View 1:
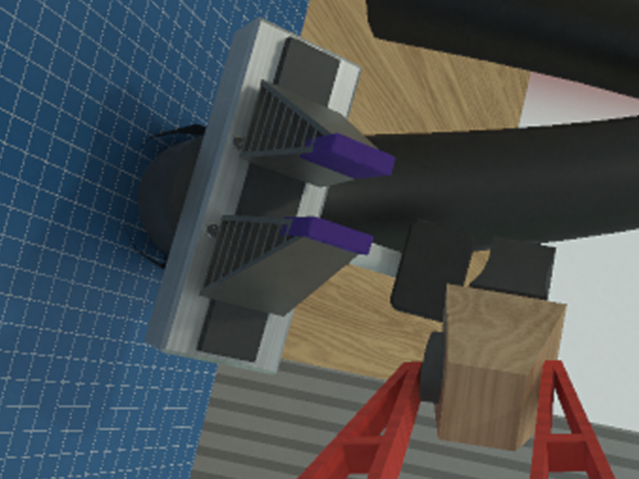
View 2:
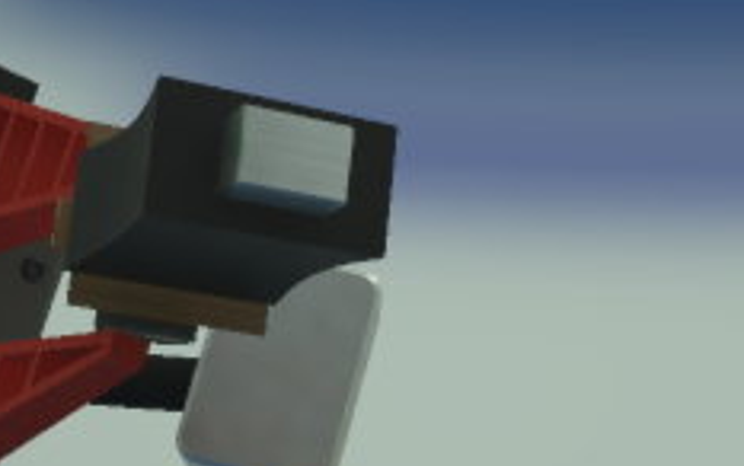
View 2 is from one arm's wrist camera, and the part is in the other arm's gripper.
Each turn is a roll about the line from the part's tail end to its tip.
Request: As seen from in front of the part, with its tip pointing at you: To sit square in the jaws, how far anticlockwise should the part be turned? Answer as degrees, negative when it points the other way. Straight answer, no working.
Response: -11
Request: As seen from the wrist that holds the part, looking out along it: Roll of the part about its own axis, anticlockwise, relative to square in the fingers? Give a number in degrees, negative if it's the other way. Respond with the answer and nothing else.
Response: -11
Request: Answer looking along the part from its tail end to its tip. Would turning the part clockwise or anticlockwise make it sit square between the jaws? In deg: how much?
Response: Anticlockwise, 11°
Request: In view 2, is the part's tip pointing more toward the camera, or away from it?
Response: Toward
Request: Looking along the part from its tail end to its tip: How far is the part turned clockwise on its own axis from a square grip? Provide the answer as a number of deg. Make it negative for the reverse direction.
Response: 11
